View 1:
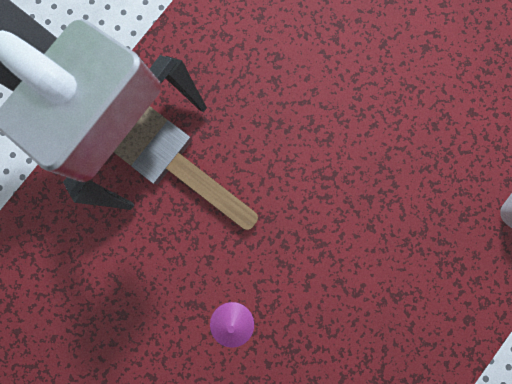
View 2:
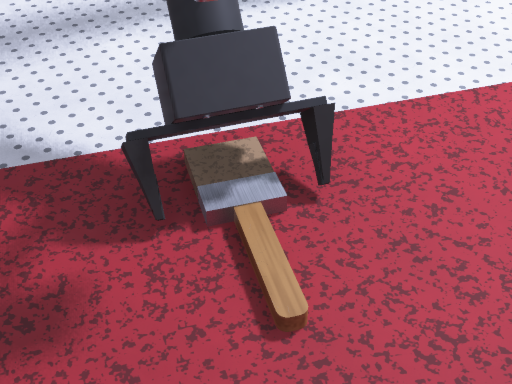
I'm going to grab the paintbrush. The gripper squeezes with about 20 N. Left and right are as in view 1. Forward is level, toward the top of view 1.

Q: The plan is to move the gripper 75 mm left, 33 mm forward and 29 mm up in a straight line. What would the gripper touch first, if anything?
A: Nothing
